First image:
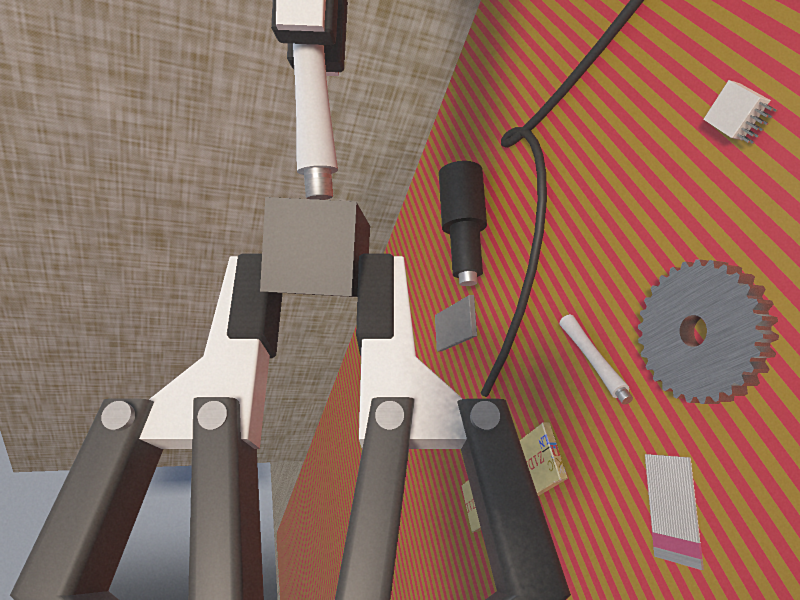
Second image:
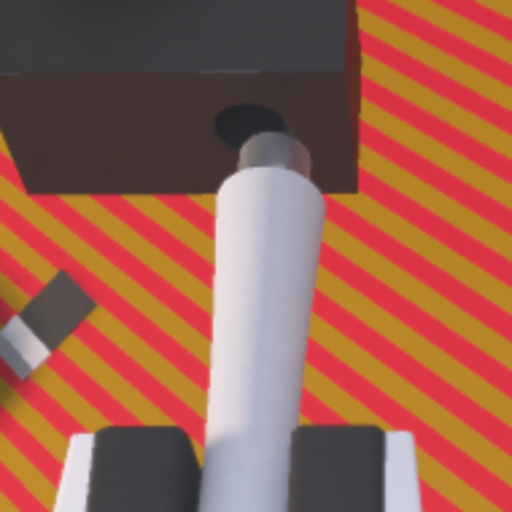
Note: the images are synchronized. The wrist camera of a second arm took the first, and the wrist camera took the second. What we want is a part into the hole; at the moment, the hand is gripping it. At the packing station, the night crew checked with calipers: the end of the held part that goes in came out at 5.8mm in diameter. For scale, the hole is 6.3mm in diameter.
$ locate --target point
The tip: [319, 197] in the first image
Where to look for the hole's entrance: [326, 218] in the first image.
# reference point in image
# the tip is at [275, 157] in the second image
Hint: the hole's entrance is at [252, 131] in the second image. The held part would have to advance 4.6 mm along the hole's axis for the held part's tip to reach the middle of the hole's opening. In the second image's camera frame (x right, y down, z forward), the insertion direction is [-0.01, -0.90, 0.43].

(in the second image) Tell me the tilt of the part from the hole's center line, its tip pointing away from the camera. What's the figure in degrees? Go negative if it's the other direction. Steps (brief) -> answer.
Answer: Tip at [275, 157]
30 mm back along its center line: [250, 450]
If it were straight, that would be at [256, 479]
The difference has a component of 24.6 px towards the camera
At about 6.46 px/mm, that's 24.6 / 6.46 = 3.8 mm
Its tail end leans asin(3.8 / 30) = 7° that way, so its tip points away from the camera
Final answer: 7
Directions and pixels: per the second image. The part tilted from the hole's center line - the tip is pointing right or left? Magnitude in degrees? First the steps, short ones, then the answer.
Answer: Tip at [275, 157]
30 mm back along its center line: [250, 450]
If it were straight, that would be at [256, 479]
The difference has a component of 7.9 px left
At about 13.91 px/mm, that's 7.9 / 13.91 = 0.6 mm
Its tail end leans asin(0.6 / 30) = 1° that way, so its tip points right
Final answer: 1° right
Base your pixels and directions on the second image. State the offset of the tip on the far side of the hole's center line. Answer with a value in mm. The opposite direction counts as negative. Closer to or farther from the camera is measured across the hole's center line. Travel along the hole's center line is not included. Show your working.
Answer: The second image: tip at [275, 157], hole at [252, 131]
The first image: tip at [319, 197], hole at [326, 218]
Let g be the gap along the axis, d the offset away from the second image's camera, and s the offset to the right in the second image
s ≈ 2.1 mm
In the second image it looks 1.9 mm out along the axis: 0.76 g + 0.65 d - 0.01 s = 1.9
In the first image it looks -1.7 mm across the axis (right is positive): 0.94 d + 0.33 s = -1.7
Solving: g = 4.7 mm, d = -2.5 mm
Final answer: -2.5
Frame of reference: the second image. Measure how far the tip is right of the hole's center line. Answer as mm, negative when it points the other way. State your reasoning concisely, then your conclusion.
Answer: Tip at [275, 157], hole at [252, 131]
Gap along the axis ≈ 4.6 mm
Pushed straight in, it lands at [278, 113]
Its miss has a component of 24.9 px right
Scale that way ≈ 12.0 px/mm
Offset = 24.9 / 12.0 = 2.1 mm
Final answer: 2.1
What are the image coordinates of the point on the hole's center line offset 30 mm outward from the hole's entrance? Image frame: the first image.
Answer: [334, 74]
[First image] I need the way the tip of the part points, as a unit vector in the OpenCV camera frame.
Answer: [0.07, 1.00, -0.01]
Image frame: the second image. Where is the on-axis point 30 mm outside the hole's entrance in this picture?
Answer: [231, 438]
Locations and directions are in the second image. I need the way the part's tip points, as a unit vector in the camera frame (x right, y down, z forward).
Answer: [-0.02, -0.84, 0.54]
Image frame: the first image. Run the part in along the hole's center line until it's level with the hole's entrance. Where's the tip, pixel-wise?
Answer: [318, 219]
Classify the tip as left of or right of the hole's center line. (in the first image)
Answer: left
